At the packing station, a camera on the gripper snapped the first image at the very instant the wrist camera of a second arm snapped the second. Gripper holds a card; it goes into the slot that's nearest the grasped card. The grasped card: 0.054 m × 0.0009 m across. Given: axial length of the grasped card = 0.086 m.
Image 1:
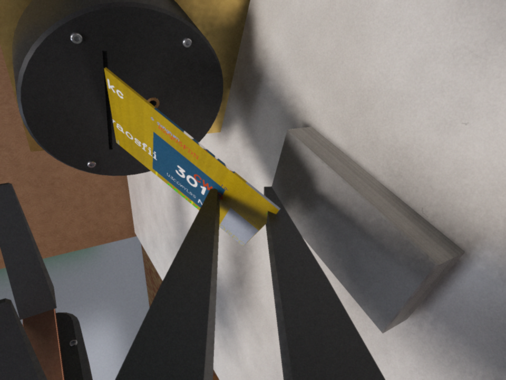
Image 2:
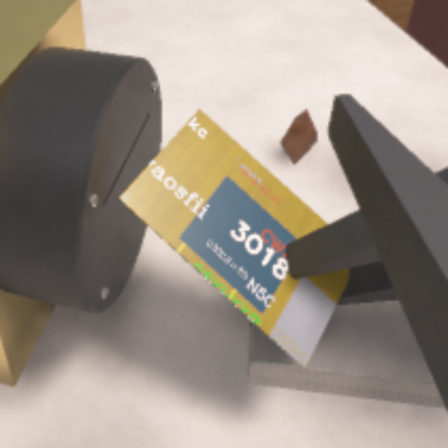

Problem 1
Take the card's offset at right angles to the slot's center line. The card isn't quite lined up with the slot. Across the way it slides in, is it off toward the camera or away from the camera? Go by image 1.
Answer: toward
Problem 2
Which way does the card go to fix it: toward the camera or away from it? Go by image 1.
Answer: Away from the camera, 5 mm.
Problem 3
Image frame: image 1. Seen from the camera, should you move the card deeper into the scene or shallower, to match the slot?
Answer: Deeper
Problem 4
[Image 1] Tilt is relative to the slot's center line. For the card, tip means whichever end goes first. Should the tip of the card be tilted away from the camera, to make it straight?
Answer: Yes
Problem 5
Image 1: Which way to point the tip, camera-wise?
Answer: Away from the camera.
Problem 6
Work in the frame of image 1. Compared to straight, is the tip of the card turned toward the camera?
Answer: Yes
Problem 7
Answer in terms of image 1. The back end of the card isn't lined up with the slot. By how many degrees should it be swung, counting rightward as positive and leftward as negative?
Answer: -27.8°
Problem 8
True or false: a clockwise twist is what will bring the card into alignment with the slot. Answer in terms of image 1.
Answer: True
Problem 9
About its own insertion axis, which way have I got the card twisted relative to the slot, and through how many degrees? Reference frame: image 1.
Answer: Counterclockwise, through 12.1 degrees.
